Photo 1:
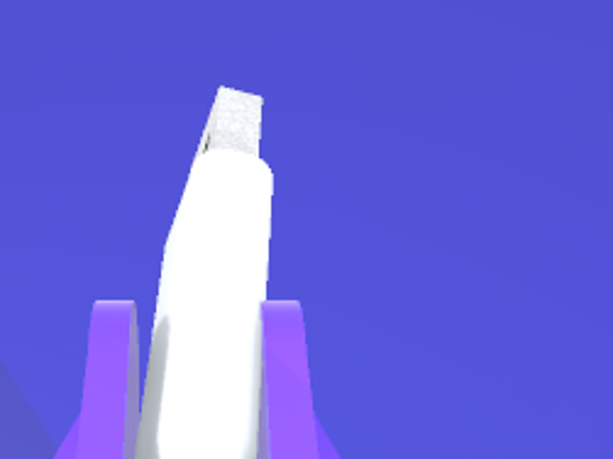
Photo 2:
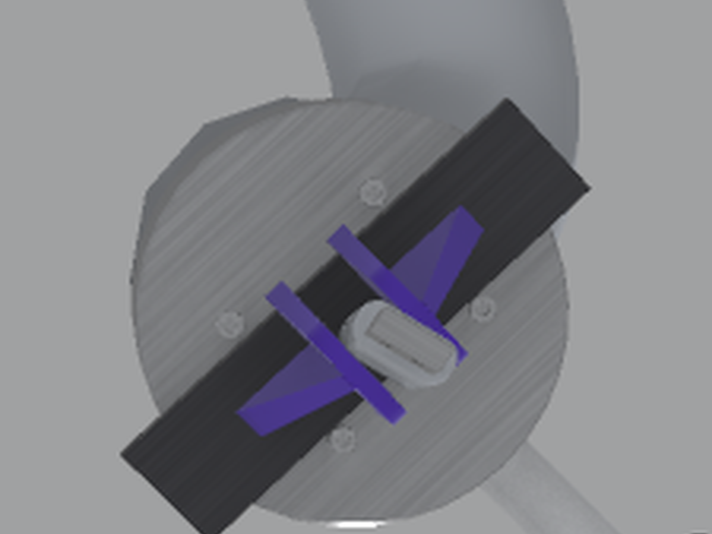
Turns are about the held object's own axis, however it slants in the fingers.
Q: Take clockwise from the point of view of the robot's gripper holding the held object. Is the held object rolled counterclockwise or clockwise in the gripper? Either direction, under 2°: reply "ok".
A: Clockwise
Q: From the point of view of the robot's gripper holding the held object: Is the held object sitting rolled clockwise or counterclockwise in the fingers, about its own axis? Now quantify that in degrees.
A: Clockwise, 15°
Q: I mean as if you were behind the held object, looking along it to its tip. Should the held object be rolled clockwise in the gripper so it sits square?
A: No
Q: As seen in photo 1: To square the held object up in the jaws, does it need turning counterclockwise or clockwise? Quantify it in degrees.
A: Counterclockwise, 15°
